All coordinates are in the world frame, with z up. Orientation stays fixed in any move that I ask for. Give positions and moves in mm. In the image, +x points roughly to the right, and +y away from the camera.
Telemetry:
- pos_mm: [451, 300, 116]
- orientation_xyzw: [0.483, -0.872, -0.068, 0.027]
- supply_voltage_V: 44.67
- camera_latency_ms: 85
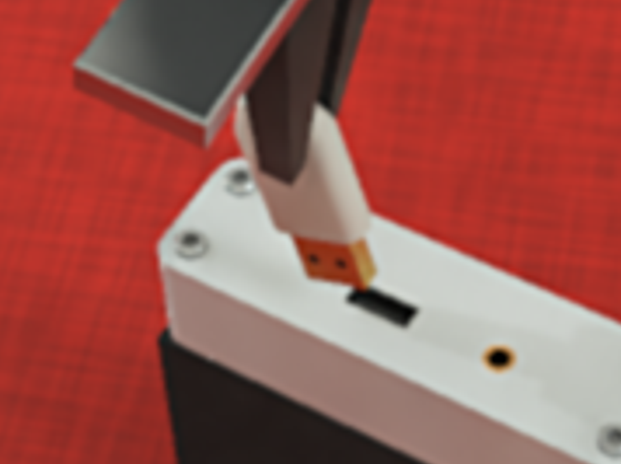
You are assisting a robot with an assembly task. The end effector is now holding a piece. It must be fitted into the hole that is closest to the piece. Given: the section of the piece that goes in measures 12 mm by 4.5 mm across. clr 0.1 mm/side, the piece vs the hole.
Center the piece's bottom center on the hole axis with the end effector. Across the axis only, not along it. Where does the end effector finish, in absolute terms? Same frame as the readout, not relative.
[457, 299, 116]
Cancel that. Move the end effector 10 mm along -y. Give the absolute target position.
[451, 290, 116]
